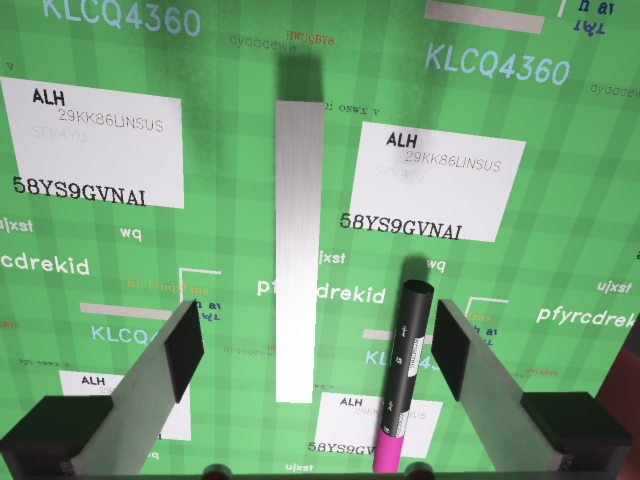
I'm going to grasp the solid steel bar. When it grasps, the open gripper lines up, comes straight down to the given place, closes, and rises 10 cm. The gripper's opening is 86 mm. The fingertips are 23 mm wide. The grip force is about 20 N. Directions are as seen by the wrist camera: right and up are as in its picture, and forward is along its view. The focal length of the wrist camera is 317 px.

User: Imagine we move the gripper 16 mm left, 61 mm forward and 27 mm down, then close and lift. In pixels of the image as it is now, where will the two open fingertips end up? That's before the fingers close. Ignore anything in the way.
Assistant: (213, 346) and (367, 345)

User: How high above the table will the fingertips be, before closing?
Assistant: 11 mm

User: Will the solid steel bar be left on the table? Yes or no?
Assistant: No

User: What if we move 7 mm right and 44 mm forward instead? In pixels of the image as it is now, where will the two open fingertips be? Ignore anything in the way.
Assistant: (247, 303) and (416, 302)

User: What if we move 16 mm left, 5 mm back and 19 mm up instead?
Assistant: (148, 276) and (393, 275)

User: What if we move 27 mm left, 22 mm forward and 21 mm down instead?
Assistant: (159, 360) and (355, 359)

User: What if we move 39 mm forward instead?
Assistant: (230, 305) and (405, 304)

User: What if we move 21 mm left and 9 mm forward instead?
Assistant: (155, 321) and (373, 320)

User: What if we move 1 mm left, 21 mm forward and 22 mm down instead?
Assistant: (217, 364) and (414, 362)

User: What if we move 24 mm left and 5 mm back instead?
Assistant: (127, 331) and (371, 329)

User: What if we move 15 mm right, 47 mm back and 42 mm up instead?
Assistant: (190, 195) and (580, 194)
